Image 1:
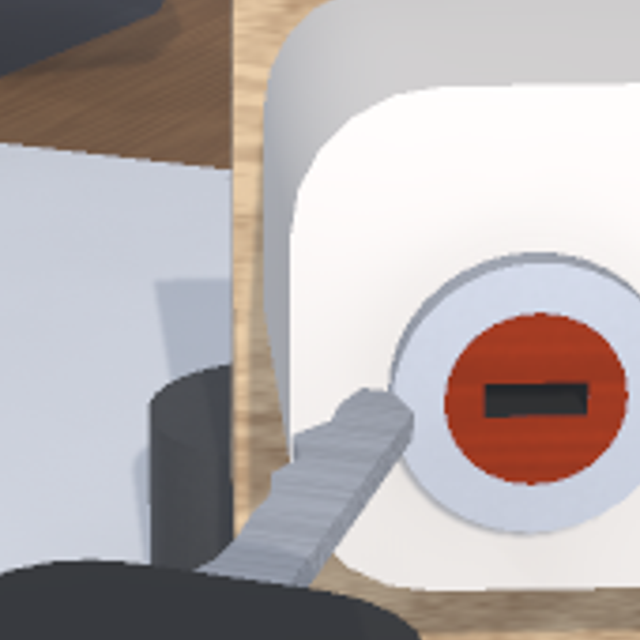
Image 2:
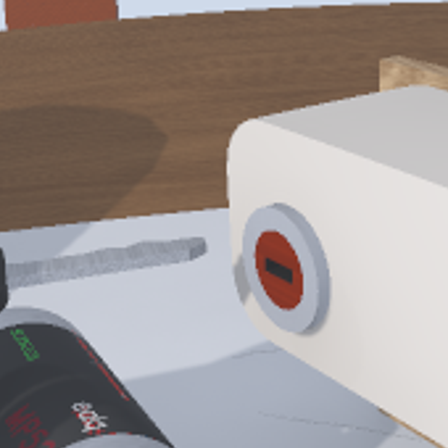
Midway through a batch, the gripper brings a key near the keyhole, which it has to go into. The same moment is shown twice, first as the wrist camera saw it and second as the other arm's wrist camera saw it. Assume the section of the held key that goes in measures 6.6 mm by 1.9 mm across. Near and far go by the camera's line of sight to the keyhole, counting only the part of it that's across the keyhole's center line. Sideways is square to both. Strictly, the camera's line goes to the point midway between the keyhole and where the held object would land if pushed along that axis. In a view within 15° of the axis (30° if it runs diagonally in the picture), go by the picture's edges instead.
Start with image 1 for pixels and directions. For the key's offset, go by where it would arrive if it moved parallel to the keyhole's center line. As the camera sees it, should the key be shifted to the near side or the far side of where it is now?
the far side
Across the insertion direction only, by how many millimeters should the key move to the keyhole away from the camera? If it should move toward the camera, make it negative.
+5.8 mm
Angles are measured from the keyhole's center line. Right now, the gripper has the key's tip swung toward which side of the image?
Right
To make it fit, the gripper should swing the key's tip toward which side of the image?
Left
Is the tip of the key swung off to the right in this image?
Yes.
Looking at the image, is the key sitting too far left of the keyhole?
Yes
